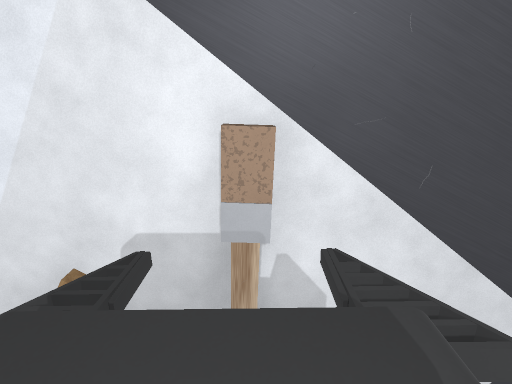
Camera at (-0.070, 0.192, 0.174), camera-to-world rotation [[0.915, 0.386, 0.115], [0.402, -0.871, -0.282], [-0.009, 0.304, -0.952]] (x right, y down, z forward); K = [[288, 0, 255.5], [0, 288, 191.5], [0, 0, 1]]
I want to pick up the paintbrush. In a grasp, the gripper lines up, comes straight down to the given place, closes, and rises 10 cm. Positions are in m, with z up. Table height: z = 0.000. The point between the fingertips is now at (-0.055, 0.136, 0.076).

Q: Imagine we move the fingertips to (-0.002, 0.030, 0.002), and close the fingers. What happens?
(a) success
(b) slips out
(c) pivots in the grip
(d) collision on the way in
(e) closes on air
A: e

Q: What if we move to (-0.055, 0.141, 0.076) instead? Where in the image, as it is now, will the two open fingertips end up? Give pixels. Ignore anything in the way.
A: (156, 247) and (326, 244)

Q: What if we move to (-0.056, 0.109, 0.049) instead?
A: (153, 271) and (282, 269)

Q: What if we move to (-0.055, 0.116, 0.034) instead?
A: (168, 246) and (287, 244)

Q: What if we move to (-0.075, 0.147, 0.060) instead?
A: (127, 200) and (281, 197)

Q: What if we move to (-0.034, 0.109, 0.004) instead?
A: (208, 245) and (306, 244)

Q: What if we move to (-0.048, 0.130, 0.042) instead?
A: (184, 237) and (312, 235)

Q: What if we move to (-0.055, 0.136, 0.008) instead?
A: (191, 199) and (297, 197)
